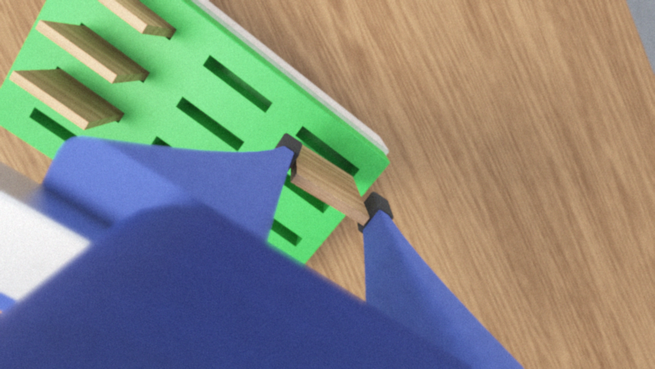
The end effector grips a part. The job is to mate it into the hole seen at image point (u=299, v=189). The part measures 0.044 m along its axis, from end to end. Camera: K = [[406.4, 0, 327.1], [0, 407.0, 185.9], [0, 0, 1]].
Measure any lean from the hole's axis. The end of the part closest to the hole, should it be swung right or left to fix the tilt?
It should be swung right.
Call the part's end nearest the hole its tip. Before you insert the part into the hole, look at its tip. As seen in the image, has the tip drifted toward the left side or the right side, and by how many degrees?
The left side, 6 degrees
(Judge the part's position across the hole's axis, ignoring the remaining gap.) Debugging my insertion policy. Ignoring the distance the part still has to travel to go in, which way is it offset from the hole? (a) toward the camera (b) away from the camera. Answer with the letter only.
a
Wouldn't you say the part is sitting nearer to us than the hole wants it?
Yes
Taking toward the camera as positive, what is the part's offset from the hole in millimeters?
16.0 mm
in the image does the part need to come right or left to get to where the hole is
left
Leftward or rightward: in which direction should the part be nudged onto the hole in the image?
Leftward
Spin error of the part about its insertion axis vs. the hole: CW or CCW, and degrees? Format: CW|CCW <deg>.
CCW 3
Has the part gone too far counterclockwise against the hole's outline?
Yes
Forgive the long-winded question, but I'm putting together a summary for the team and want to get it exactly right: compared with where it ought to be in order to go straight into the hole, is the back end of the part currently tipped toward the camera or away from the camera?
Away
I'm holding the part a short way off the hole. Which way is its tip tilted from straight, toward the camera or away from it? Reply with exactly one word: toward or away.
toward
